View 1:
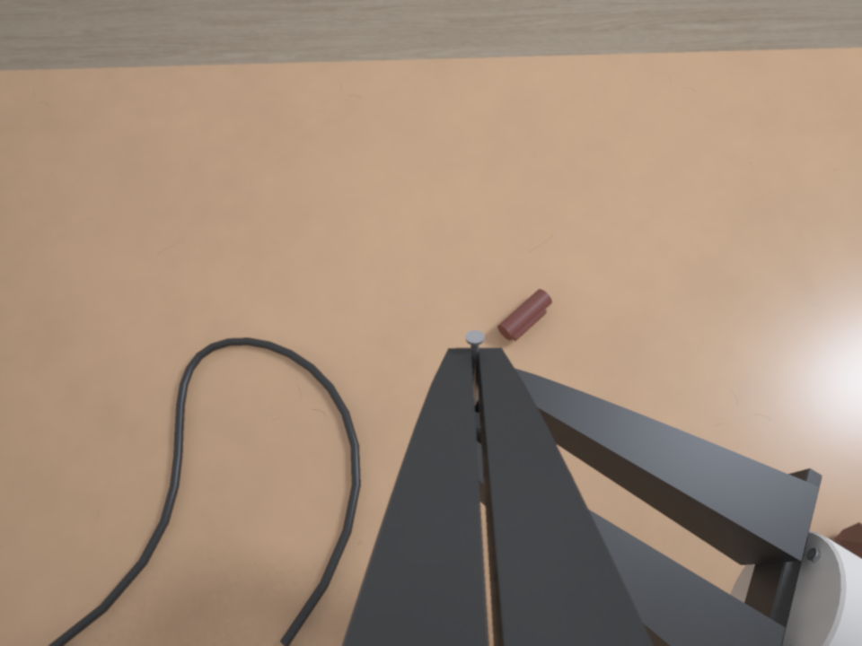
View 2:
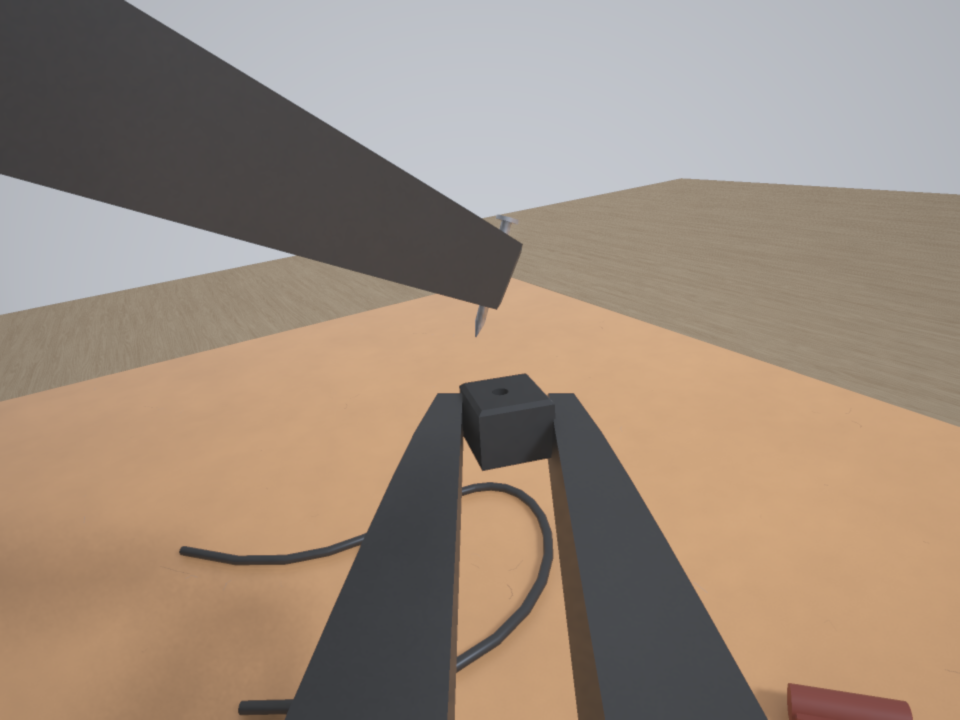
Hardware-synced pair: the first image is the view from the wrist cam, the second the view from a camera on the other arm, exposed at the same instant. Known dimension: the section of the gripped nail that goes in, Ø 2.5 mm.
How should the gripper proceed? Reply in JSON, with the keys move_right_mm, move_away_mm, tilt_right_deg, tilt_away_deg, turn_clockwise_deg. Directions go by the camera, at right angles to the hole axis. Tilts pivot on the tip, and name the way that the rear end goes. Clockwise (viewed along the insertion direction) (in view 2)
{"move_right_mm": 5.4, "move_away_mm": 0.9, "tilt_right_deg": -18, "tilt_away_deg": -11, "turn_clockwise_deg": 0}
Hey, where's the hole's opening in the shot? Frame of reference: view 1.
[478, 406]
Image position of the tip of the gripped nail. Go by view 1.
[474, 405]
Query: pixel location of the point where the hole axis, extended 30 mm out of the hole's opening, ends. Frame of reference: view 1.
[481, 372]
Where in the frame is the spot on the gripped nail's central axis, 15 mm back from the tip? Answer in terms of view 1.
[474, 372]
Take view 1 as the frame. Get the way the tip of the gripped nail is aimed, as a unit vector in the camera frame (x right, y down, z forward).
[0.04, 0.76, 0.65]
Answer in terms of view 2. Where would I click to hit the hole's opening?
[500, 391]
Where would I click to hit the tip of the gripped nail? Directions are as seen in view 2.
[475, 337]
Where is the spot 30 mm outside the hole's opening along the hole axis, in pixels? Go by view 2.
[494, 277]
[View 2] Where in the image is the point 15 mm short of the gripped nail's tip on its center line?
[491, 278]
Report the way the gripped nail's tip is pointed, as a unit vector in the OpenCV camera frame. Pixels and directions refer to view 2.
[-0.26, 0.95, 0.16]
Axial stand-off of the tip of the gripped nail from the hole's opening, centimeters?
1.5 cm
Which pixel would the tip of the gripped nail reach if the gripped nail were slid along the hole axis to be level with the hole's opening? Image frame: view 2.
[479, 394]
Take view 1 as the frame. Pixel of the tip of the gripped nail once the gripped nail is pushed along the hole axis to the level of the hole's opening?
[473, 421]
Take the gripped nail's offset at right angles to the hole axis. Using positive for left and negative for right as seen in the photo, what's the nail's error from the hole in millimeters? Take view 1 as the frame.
+1 mm
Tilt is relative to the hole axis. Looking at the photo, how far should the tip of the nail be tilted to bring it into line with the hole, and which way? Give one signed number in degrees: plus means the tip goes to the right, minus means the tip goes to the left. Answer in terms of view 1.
-3°
